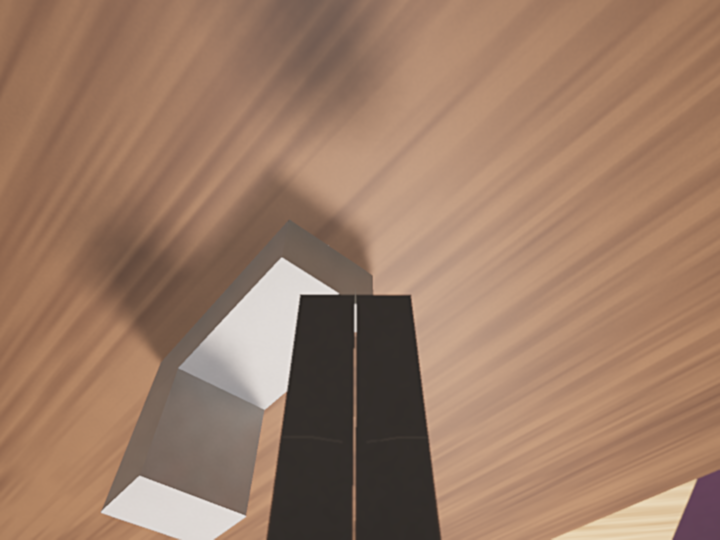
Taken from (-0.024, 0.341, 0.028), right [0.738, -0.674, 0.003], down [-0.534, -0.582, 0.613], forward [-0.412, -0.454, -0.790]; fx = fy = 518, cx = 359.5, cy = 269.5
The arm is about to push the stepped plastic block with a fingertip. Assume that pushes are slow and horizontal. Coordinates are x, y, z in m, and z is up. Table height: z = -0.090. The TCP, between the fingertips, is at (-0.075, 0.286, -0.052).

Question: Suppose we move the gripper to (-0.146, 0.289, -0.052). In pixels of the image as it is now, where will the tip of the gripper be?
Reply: (150, 445)

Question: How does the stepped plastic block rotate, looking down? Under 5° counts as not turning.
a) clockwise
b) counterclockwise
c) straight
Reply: b
